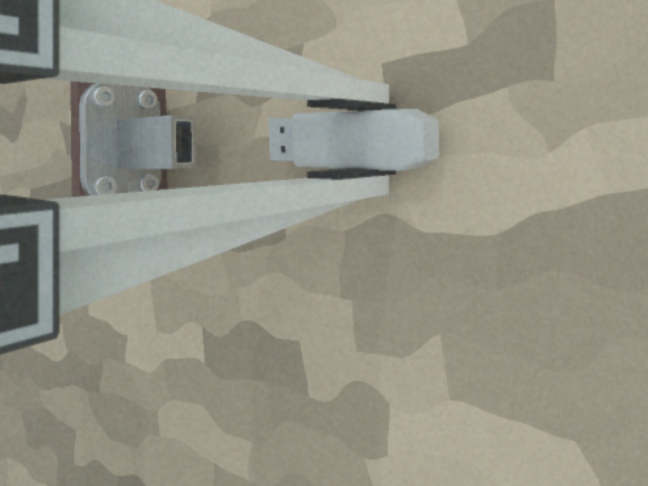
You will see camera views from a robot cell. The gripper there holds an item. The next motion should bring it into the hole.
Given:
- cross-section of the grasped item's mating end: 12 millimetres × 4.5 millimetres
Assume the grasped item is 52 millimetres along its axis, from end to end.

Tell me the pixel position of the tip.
(274, 139)
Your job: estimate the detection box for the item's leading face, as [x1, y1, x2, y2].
[267, 117, 281, 161]
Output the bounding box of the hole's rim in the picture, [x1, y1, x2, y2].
[175, 120, 191, 163]
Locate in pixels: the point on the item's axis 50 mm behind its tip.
(423, 139)
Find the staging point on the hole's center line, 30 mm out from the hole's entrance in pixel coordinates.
(251, 139)
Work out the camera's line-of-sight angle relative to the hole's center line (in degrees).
33 degrees
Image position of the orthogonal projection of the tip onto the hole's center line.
(250, 139)
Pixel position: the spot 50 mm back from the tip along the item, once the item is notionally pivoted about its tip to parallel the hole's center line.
(424, 133)
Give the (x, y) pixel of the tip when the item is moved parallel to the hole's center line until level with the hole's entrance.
(208, 141)
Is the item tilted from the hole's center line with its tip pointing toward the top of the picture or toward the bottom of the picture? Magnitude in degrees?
Up, 2 degrees
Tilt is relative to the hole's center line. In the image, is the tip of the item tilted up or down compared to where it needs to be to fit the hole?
up
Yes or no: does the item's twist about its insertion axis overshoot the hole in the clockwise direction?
No
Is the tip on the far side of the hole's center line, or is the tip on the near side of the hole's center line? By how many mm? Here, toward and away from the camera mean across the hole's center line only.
Far side, 8.4 mm
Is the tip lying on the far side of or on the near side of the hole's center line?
Far side
